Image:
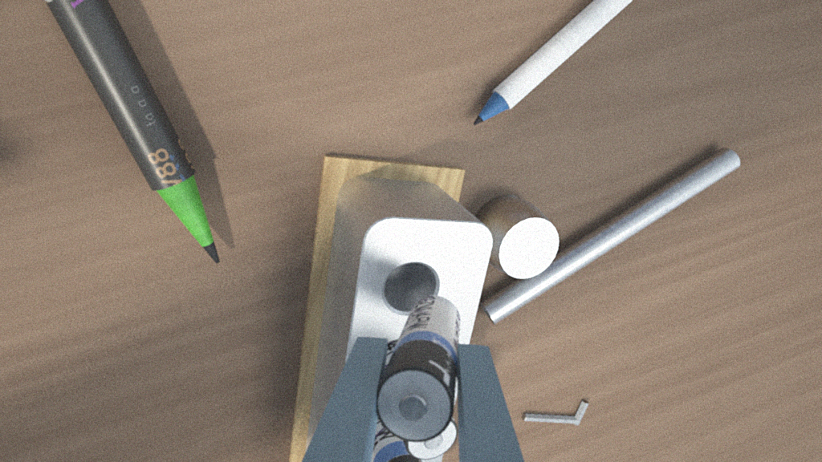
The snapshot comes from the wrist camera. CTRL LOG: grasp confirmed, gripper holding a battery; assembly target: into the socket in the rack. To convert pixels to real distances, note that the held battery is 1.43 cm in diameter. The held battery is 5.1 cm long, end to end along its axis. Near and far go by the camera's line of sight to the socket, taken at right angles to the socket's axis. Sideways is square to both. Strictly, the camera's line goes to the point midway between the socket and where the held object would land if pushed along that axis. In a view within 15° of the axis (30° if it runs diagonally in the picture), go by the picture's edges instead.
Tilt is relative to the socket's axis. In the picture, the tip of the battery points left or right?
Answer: right
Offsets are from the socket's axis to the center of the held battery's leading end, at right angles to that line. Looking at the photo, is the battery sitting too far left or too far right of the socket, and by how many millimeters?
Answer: Too far right, 1 mm
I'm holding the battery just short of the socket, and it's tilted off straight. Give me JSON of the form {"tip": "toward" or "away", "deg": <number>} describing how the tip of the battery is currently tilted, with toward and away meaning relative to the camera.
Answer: {"tip": "away", "deg": 26}
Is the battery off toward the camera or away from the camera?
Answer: away from the camera
